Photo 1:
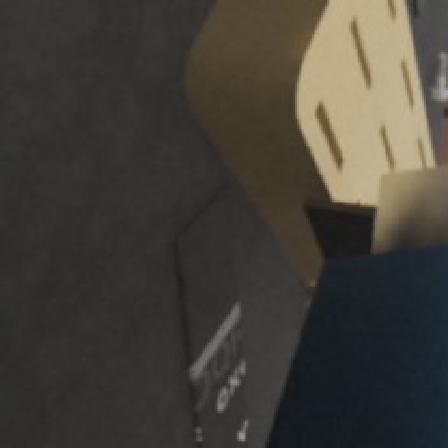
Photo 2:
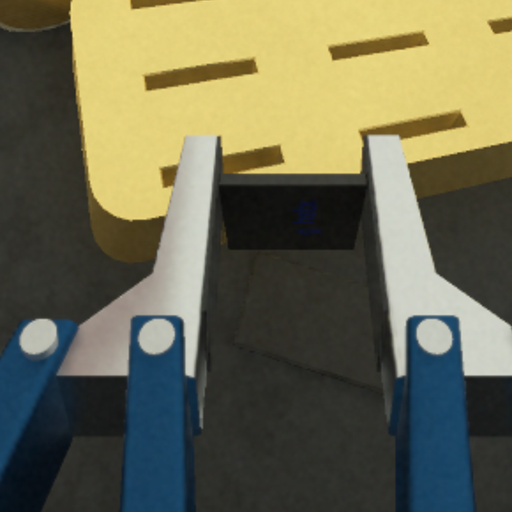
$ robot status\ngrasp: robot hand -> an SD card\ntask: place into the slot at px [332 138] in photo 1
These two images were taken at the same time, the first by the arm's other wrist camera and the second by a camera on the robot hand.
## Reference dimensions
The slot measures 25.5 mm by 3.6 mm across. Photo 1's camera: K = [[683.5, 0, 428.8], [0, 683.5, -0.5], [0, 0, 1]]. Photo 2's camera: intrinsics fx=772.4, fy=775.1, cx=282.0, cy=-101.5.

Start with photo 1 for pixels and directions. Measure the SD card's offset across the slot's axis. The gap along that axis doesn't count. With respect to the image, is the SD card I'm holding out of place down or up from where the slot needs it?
down

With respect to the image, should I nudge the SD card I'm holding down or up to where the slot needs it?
up

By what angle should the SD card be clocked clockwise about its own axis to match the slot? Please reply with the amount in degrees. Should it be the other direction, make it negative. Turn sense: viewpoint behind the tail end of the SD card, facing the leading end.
-15.7

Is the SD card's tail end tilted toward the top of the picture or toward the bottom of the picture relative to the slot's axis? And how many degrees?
3.3° up

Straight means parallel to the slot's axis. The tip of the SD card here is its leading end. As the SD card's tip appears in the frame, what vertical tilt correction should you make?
Tip tilted up

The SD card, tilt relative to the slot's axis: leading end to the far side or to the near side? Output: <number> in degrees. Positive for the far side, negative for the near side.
9.2

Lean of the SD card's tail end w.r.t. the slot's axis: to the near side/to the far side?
near side
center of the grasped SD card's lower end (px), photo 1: (320, 242)
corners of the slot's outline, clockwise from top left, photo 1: (322, 97), (345, 159), (340, 174), (316, 112)
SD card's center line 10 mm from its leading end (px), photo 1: (364, 249)
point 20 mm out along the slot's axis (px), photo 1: (423, 153)
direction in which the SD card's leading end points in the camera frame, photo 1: [-0.94, -0.01, 0.35]
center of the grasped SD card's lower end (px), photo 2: (291, 244)
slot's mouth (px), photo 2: (224, 165)
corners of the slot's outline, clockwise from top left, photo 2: (161, 169), (280, 145), (285, 161), (164, 186)
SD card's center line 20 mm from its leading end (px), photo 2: (292, 206)
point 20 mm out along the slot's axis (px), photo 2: (235, 117)
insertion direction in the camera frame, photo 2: [-0.16, 0.69, 0.70]
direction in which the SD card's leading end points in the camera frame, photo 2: [0.00, 0.66, 0.75]
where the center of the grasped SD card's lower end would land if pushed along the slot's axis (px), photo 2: (289, 248)
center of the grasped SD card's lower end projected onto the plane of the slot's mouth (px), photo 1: (310, 240)
